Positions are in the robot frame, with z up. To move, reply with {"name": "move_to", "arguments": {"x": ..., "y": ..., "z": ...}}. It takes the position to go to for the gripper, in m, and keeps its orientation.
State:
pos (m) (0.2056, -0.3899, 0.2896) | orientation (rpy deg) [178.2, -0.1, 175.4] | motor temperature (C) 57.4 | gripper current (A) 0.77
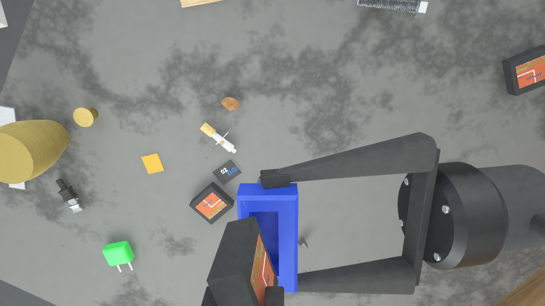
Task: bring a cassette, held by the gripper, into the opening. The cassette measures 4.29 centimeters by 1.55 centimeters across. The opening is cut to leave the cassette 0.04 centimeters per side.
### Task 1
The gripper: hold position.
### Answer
{"name": "move_to", "arguments": {"x": 0.2056, "y": -0.3899, "z": 0.2896}}
